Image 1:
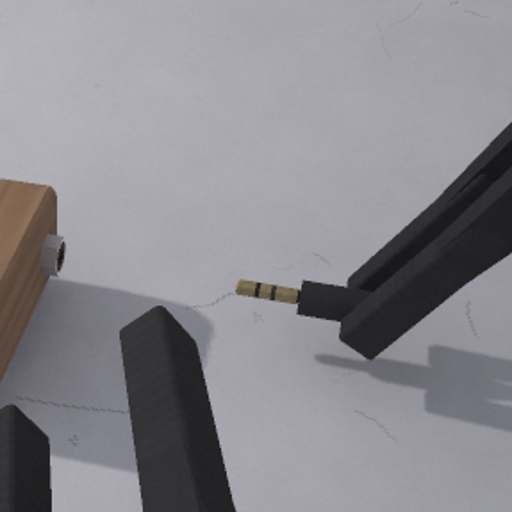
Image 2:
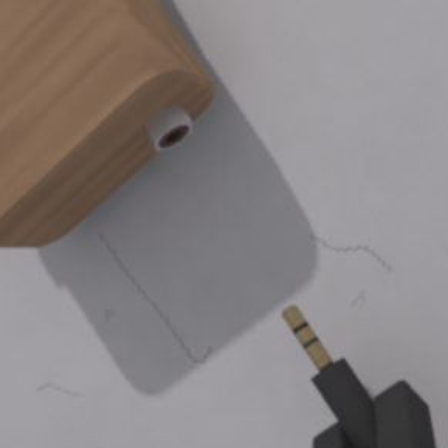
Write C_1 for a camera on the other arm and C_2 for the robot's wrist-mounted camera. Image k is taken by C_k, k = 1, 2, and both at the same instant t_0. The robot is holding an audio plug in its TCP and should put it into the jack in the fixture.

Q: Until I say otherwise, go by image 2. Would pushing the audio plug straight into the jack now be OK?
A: Yes. It's lined up and straight, so guide it straight in.
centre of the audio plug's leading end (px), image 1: (236, 286)
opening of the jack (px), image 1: (60, 256)
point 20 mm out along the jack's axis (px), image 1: (145, 271)
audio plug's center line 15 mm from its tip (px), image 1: (304, 298)
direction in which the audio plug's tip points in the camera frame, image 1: [-0.96, -0.18, 0.24]
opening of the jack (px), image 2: (173, 136)
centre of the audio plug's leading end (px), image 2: (287, 308)
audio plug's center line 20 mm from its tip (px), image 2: (344, 394)
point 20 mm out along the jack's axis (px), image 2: (228, 219)
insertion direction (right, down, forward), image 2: [-0.55, -0.83, 0.06]
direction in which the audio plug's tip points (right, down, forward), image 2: [-0.55, -0.83, 0.07]
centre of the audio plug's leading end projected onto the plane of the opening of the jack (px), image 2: (173, 136)
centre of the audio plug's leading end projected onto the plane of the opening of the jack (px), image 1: (60, 257)
